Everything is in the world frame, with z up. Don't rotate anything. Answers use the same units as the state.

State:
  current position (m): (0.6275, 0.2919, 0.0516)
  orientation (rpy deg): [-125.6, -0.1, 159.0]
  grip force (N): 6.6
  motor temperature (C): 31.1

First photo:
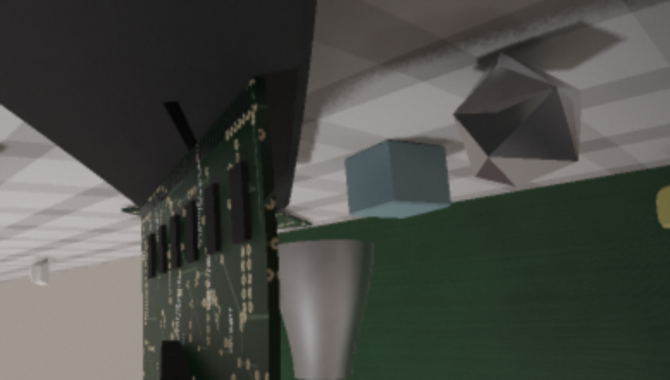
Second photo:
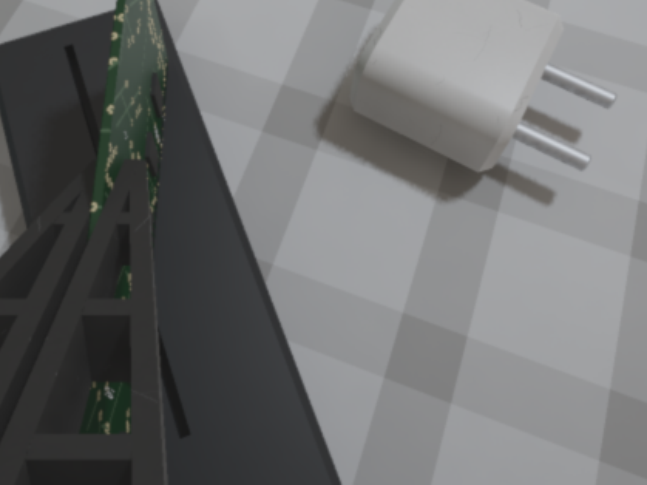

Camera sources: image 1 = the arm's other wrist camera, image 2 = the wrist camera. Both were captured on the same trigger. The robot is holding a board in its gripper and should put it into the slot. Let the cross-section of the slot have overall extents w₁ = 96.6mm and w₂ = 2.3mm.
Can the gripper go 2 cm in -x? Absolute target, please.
(0.6075, 0.2919, 0.0516)

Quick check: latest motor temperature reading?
31.1 C
